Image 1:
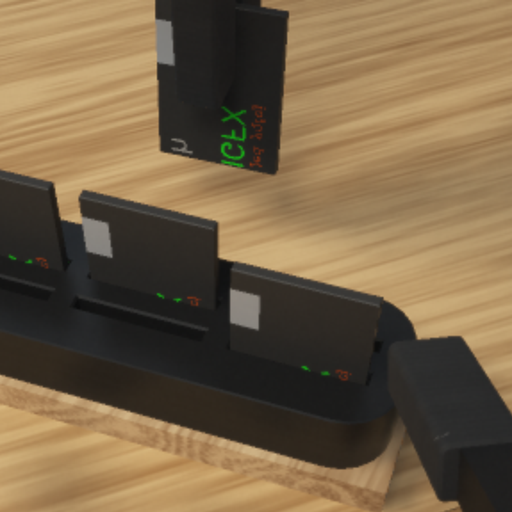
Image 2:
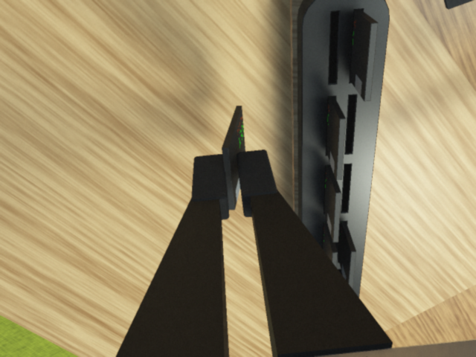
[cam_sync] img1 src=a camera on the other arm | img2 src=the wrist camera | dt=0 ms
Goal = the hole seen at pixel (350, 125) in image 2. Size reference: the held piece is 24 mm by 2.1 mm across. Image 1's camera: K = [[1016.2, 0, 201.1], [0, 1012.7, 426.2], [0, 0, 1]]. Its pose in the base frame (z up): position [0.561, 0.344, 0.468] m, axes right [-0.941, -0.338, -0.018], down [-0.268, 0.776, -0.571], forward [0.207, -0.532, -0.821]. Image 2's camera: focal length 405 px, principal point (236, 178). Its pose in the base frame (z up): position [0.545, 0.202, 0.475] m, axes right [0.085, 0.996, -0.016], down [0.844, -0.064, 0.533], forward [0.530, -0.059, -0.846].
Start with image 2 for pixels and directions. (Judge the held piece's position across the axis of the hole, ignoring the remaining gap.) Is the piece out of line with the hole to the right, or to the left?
left

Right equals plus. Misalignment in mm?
-40.8 mm

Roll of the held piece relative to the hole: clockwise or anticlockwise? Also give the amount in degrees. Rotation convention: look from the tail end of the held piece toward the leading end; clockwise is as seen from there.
0°

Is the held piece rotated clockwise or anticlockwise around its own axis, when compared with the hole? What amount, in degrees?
0°

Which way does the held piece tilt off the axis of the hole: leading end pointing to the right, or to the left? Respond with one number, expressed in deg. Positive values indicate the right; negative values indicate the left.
8

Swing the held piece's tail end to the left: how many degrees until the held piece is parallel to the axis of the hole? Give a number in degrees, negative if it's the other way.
-8
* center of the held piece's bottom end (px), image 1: (218, 161)
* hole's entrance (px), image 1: (138, 317)
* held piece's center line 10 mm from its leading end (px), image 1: (219, 115)
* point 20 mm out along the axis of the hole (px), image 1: (129, 235)
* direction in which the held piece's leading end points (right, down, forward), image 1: [0.00, 0.67, 0.74]
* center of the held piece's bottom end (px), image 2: (241, 134)
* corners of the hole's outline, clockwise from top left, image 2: (349, 95), (356, 95), (351, 153), (345, 153)
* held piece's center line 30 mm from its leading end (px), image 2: (229, 177)
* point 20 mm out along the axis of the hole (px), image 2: (363, 150)
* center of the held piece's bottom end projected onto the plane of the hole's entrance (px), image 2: (241, 132)
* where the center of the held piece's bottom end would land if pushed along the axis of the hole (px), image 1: (218, 167)

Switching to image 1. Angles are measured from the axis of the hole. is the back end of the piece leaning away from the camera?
yes

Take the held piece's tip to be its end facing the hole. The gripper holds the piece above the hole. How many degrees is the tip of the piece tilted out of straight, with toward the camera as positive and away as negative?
+7°
